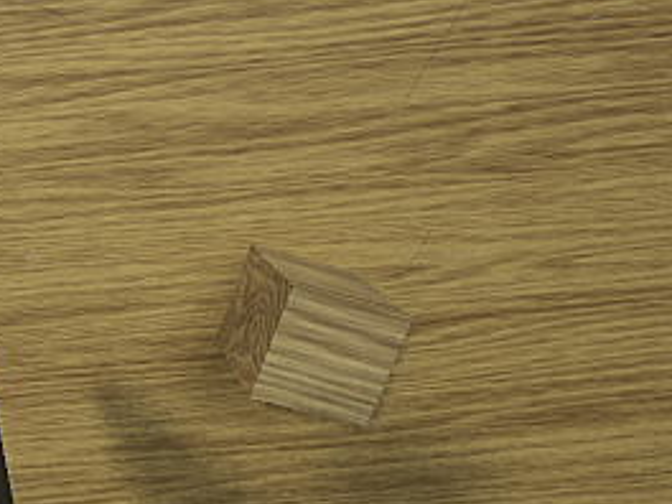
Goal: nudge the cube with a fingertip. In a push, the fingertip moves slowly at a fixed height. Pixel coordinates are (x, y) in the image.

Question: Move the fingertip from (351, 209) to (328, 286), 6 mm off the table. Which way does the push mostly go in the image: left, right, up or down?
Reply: down

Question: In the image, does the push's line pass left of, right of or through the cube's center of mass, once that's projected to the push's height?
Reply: Right of it

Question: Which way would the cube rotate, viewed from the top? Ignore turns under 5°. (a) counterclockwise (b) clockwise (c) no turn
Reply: b
